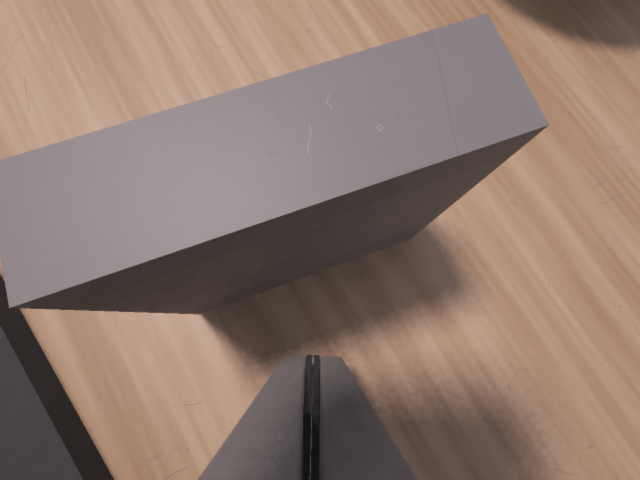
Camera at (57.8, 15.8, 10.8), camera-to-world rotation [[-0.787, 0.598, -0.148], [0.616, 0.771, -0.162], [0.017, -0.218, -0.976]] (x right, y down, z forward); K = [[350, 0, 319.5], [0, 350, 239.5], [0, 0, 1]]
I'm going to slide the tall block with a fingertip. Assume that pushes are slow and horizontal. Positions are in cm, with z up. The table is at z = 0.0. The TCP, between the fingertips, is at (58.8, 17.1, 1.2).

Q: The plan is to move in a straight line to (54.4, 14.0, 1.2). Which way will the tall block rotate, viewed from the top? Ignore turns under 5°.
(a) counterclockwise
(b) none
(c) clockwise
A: a
